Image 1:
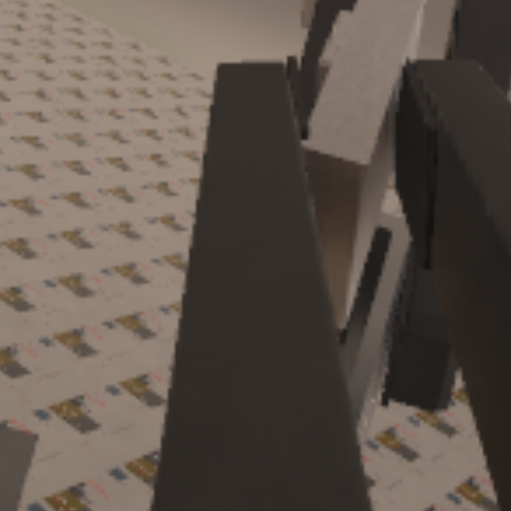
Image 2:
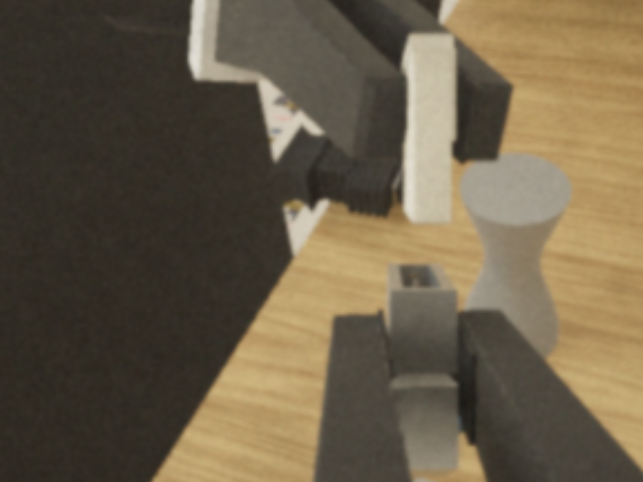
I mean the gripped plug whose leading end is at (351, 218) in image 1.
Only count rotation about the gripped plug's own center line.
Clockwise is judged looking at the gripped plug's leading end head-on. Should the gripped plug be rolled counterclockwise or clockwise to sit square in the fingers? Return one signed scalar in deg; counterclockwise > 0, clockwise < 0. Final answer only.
-21.2

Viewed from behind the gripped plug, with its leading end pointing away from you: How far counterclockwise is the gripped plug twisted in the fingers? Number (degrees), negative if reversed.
-21.2

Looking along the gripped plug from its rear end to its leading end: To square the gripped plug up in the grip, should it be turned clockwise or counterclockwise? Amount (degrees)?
counterclockwise, 21.2°
